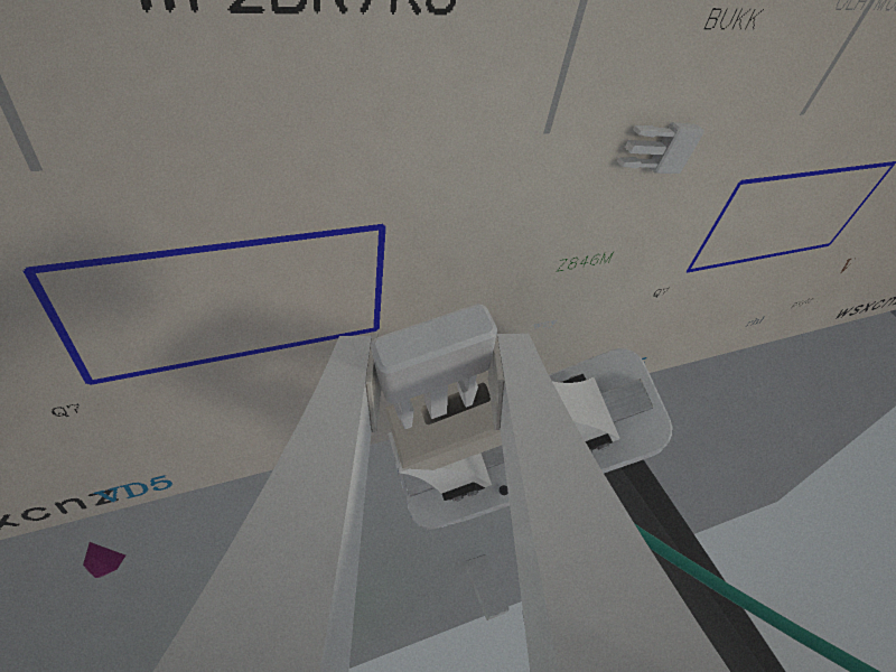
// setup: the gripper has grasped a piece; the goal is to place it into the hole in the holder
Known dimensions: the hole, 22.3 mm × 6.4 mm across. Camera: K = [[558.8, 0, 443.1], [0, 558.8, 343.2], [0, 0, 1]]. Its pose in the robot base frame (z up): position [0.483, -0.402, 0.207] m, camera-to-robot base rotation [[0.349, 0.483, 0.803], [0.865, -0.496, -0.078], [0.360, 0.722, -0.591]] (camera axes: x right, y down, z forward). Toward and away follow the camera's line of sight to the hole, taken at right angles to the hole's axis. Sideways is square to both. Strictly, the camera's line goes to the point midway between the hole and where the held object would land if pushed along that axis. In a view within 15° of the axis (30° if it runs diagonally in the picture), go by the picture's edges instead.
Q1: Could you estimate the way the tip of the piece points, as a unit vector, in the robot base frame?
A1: [0.93, -0.30, -0.20]
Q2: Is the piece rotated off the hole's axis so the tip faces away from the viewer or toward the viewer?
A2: Away
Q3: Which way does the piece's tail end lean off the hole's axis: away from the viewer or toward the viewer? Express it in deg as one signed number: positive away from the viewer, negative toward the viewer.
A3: -10
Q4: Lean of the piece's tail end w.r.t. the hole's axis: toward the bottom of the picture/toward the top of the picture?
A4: Up
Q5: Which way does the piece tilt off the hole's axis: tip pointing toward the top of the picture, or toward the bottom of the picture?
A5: Down
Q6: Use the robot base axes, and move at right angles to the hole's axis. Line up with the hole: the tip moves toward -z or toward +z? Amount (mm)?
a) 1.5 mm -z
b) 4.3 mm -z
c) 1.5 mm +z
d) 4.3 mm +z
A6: b
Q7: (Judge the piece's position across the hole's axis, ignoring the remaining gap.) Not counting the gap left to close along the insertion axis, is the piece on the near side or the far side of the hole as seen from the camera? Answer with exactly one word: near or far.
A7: near
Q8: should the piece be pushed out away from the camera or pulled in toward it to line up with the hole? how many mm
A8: pushed out away from the camera, 3.1 mm
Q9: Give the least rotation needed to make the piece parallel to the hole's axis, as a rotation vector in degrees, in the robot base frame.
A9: [6, 4, 21]
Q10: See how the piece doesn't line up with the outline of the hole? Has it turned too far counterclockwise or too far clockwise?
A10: counterclockwise
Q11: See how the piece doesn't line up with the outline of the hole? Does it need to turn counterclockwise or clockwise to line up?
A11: clockwise
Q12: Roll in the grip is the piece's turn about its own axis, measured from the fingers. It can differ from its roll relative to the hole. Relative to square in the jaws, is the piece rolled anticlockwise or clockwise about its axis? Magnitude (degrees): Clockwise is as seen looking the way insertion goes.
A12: Anticlockwise, 20°
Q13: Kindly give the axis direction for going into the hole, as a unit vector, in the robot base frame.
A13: [0.96, 0.07, -0.28]
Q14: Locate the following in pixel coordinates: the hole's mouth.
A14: (455, 403)
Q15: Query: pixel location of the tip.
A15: (435, 407)
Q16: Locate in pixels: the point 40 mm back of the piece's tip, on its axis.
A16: (434, 338)
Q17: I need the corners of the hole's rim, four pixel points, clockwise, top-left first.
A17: (420, 407), (485, 381), (492, 400), (426, 426)
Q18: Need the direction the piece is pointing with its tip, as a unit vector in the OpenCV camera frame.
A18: [-0.01, 0.45, 0.89]
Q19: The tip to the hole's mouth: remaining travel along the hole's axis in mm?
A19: 24.7 mm
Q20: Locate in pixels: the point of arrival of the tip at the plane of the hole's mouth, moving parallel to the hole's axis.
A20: (460, 417)
